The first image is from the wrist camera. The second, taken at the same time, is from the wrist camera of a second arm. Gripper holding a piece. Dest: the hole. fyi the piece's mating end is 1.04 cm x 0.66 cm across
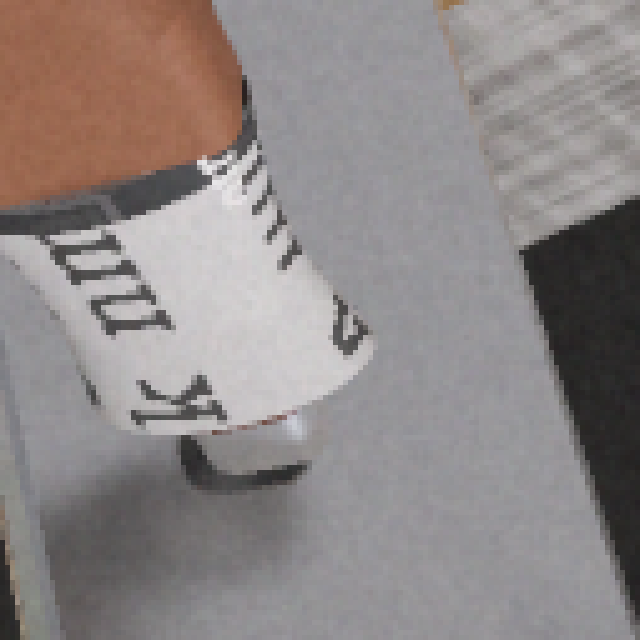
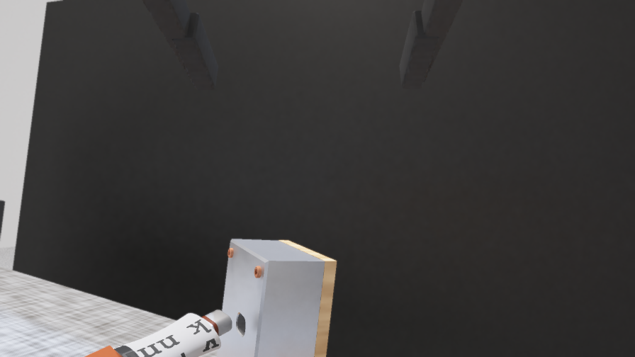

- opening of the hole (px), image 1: (244, 446)
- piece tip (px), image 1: (269, 435)
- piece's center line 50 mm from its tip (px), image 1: (23, 34)
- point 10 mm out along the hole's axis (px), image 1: (258, 397)
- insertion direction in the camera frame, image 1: [0.02, 0.41, 0.91]
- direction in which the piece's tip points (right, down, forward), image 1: [0.42, 0.52, 0.74]
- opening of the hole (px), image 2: (240, 324)
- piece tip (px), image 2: (224, 319)
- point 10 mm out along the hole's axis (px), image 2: (216, 326)
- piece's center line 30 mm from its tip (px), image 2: (152, 356)
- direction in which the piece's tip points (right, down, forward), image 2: [0.64, -0.15, 0.76]
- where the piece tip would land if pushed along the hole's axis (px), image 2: (240, 318)
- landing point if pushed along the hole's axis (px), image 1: (259, 467)
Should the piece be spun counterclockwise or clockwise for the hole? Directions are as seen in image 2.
Counterclockwise
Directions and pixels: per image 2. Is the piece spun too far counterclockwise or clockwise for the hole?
Clockwise
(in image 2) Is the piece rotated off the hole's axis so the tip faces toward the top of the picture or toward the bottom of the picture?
up
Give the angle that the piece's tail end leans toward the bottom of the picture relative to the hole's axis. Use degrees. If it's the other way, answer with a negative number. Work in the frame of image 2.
+20
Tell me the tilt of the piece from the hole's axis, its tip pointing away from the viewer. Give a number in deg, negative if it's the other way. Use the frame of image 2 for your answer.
+16
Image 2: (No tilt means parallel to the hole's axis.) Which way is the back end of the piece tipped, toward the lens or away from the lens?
Toward the lens
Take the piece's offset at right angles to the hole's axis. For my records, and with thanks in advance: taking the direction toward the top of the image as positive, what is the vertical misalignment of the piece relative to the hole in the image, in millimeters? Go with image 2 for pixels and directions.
+2.2 mm
